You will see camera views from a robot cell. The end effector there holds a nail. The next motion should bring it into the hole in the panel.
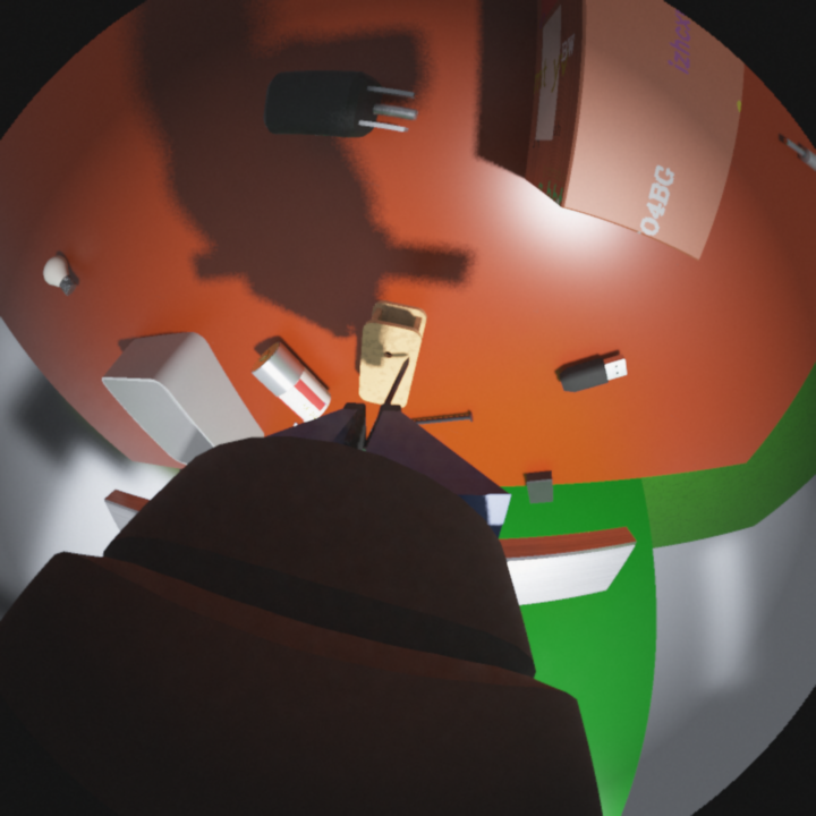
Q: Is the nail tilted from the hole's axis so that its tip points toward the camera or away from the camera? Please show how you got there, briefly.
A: Tip at [409, 356]
30 mm back along its center line: [385, 407]
If it were straight, that would be at [397, 404]
The difference has a component of 7.6 px away from the camera
At about 1.52 px/mm, that's 7.6 / 1.52 = 5.0 mm
Its tail end leans asin(5.0 / 30) = 10° that way, so its tip points toward the camera
Answer: Toward
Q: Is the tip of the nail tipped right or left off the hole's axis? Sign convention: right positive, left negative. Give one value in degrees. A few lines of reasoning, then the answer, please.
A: Tip at [409, 356]
30 mm back along its center line: [385, 407]
If it were straight, that would be at [397, 404]
The difference has a component of 10.1 px left
At about 2.44 px/mm, that's 10.1 / 2.44 = 4.1 mm
Its tail end leans asin(4.1 / 30) = 8° that way, so its tip points right
Answer: +8
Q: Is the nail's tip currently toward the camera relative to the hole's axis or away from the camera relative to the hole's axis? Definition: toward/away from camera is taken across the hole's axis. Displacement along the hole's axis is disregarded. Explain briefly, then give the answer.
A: Tip at [409, 356], hole at [388, 354]
Gap along the axis ≈ 1.4 mm
Pushed straight in, it lands at [409, 354]
Its miss has a component of 6.4 px toward the camera
Scale that way ≈ 1.56 px/mm
Offset = 6.4 / 1.56 = 4.1 mm
Answer: Toward
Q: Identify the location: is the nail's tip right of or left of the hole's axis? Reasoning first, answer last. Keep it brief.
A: Tip at [409, 356], hole at [388, 354]
Gap along the axis ≈ 1.4 mm
Pushed straight in, it lands at [409, 354]
Its miss has a component of 20.7 px right
Scale that way ≈ 2.1 px/mm
Offset = 20.7 / 2.1 = 9.9 mm
Answer: Right
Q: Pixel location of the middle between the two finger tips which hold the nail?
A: [373, 421]
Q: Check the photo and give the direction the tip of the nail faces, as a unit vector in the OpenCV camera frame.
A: [0.34, -0.81, 0.47]
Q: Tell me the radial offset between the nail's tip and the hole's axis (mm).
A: 10.7
